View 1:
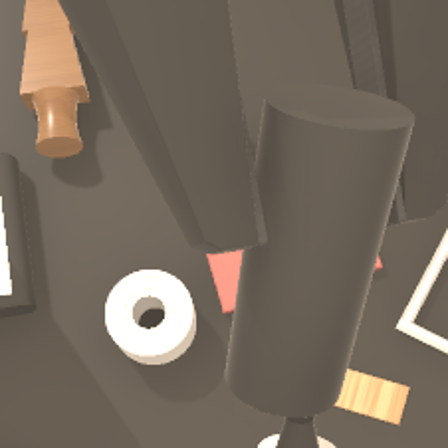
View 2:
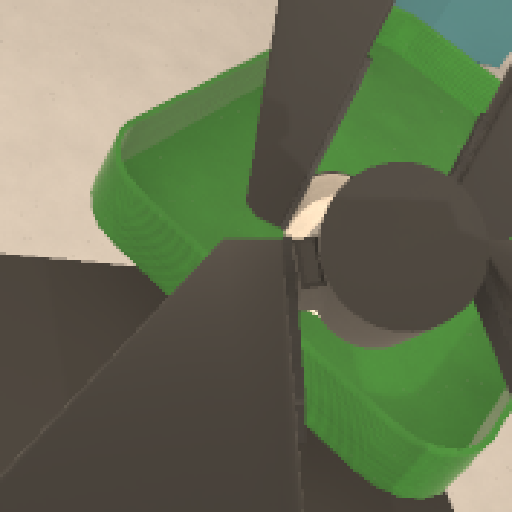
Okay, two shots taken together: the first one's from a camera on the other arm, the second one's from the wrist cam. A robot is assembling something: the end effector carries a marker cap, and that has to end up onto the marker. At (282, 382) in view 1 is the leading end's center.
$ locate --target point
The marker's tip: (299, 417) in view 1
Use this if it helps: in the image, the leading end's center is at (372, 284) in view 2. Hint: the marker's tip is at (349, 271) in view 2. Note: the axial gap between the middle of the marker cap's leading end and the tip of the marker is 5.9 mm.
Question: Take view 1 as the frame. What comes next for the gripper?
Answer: Swing the marker cap's rear end 7° left and 12° away from the camera, pivoting on its leading end. Move the marker cap 2.7 mm right and 0.9 mm away from the camera. Then slide it straight on.
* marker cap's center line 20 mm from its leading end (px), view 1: (308, 253)
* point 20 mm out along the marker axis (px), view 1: (307, 284)
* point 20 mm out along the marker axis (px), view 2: (357, 295)
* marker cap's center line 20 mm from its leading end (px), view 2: (386, 266)
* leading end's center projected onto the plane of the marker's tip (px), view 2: (370, 277)
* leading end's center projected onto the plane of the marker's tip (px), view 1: (280, 419)

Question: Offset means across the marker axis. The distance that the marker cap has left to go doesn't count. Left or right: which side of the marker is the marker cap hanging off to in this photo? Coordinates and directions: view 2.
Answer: right

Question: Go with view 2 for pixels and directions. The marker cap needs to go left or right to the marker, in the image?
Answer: Left
